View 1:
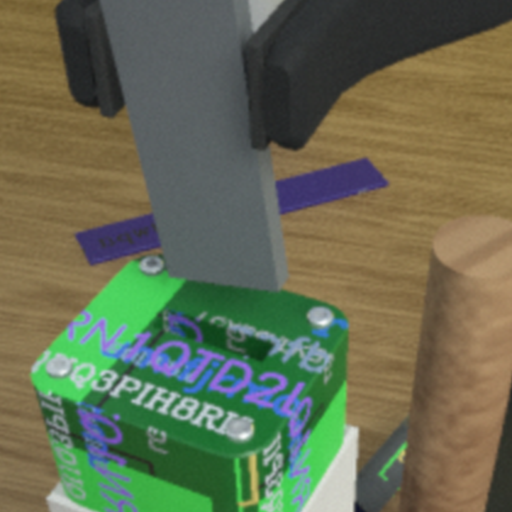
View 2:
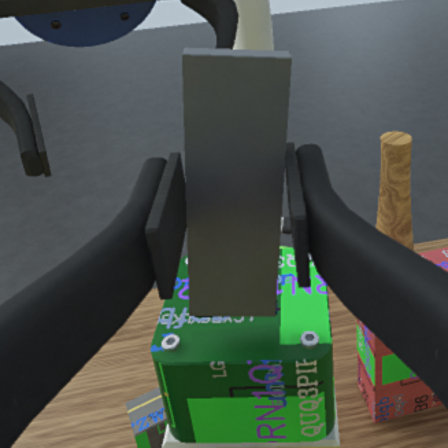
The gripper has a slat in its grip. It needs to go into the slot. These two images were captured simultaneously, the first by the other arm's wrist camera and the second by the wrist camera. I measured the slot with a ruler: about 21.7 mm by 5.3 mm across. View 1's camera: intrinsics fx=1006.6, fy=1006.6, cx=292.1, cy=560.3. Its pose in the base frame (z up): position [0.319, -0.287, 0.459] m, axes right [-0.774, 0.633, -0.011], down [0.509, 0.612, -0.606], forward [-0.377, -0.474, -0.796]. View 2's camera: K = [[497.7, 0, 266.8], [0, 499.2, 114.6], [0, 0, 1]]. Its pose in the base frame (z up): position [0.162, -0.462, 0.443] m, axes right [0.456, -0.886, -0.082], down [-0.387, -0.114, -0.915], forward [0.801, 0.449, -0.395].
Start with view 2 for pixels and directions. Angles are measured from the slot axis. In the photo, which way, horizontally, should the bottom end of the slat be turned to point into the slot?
Right
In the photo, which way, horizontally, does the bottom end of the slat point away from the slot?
Left
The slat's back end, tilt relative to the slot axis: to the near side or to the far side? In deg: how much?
near side, 1 degree
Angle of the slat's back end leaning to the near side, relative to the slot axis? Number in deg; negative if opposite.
1
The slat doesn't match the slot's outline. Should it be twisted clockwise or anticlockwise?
clockwise
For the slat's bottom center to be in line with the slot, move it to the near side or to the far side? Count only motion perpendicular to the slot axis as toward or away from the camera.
far side
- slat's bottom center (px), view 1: [228, 277]
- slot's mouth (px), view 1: [213, 334]
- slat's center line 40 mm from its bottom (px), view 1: [180, 36]
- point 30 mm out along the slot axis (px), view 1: [198, 177]
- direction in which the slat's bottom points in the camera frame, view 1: [0.12, 0.64, 0.76]
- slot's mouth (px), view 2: [236, 308]
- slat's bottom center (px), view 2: [232, 310]
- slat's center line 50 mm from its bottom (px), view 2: [236, 125]
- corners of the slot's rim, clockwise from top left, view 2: [197, 302], [277, 299], [277, 315], [194, 317]
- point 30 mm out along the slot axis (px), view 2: [223, 213]
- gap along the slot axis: 6.7 mm
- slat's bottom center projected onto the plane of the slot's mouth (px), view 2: [235, 330]
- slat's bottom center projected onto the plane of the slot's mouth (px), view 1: [230, 309]
